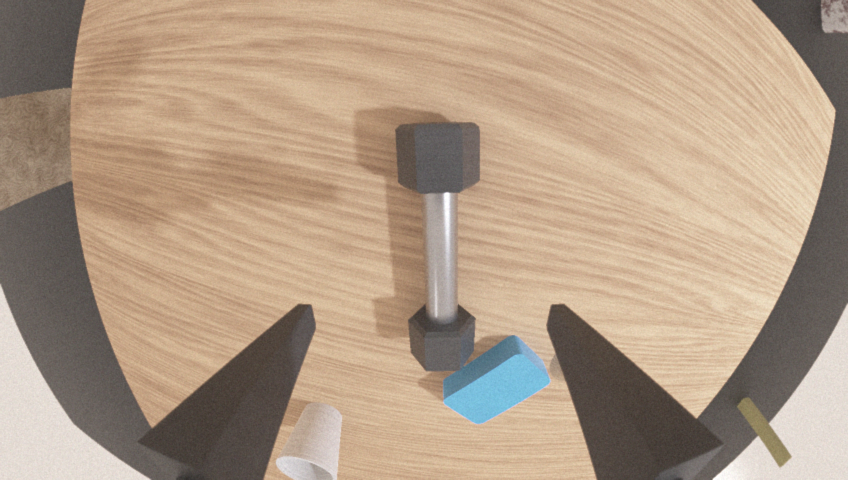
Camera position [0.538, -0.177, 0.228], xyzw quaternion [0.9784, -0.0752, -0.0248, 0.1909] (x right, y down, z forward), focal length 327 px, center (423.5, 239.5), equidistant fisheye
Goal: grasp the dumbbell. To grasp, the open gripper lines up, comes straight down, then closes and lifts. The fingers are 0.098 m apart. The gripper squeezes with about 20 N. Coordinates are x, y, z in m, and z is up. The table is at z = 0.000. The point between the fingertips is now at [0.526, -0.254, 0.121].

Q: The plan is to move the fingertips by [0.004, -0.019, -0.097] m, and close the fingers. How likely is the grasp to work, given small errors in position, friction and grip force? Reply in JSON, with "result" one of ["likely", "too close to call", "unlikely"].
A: {"result": "too close to call"}

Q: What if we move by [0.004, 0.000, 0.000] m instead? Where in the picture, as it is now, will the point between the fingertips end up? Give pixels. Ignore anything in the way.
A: [440, 317]

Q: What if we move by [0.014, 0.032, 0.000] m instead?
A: [456, 240]
